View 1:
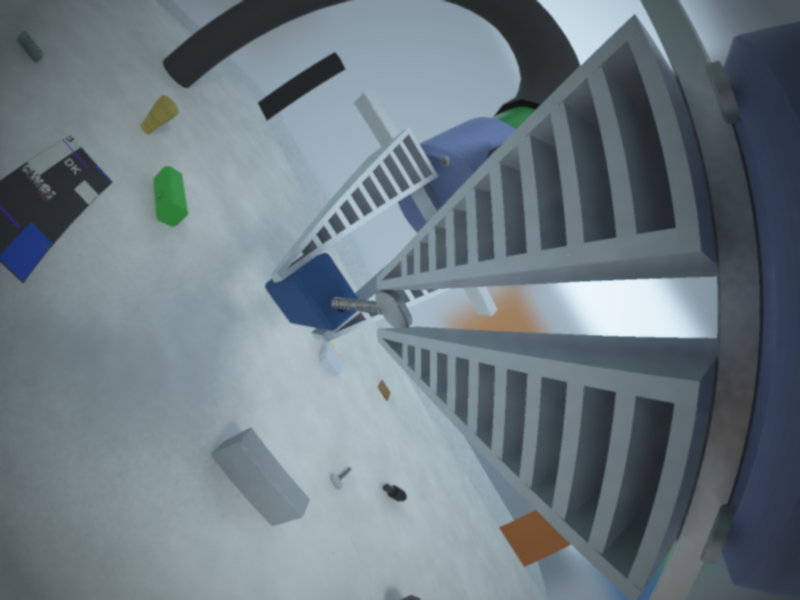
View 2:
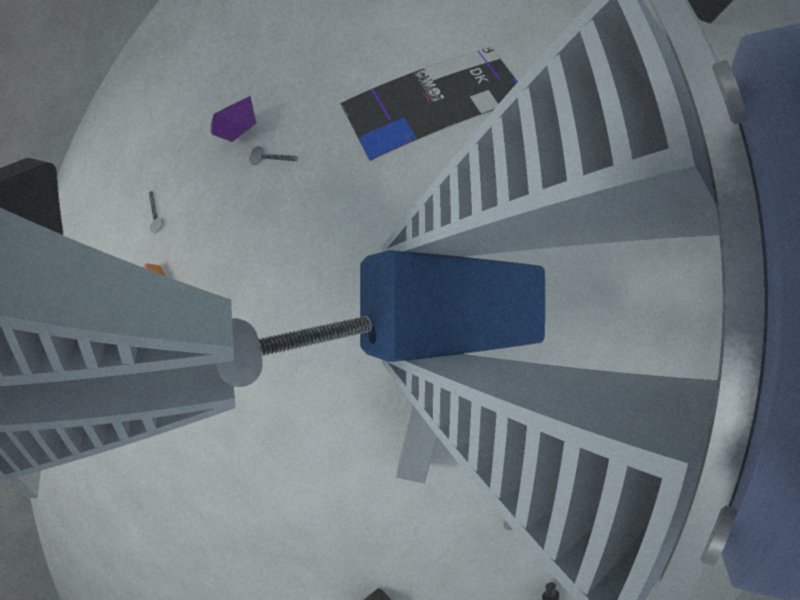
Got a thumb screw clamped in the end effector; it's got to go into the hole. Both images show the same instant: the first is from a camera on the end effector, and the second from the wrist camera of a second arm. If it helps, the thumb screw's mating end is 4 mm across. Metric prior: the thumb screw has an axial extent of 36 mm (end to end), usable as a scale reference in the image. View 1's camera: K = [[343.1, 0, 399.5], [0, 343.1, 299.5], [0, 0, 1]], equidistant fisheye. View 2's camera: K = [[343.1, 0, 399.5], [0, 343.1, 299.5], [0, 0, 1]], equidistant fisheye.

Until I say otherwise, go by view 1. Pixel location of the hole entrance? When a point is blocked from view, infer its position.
(341, 306)
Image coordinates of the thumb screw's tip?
(335, 302)
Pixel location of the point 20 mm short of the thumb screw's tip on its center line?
(369, 306)
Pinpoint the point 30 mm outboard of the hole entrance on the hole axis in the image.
(383, 306)
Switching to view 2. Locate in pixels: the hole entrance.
(372, 335)
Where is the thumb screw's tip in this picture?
(368, 323)
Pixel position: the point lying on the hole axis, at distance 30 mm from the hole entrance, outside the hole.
(241, 340)
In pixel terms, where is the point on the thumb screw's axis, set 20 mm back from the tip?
(287, 341)
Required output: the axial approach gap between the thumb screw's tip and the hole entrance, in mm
0.5
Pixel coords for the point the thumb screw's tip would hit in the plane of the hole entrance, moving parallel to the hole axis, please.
(369, 323)
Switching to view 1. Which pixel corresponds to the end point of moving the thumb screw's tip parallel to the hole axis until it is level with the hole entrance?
(334, 302)
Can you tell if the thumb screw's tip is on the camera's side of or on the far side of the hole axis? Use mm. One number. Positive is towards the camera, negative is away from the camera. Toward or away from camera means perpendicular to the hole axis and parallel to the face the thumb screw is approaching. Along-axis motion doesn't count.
2.6
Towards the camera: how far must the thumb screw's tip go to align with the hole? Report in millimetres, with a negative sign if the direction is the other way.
-2.6
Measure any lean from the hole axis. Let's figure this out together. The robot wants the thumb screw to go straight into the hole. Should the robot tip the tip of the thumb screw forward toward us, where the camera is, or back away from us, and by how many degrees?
Back away from us, 10 degrees.
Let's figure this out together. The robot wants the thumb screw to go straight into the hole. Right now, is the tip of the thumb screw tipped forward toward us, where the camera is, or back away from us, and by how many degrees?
Forward toward us, 10 degrees.
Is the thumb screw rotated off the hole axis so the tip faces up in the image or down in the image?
up
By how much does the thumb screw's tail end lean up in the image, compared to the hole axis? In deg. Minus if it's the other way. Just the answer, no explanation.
-4
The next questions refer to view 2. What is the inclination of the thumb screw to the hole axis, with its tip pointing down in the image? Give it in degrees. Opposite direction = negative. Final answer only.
-9
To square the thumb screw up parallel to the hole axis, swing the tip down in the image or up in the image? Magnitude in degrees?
9 degrees down
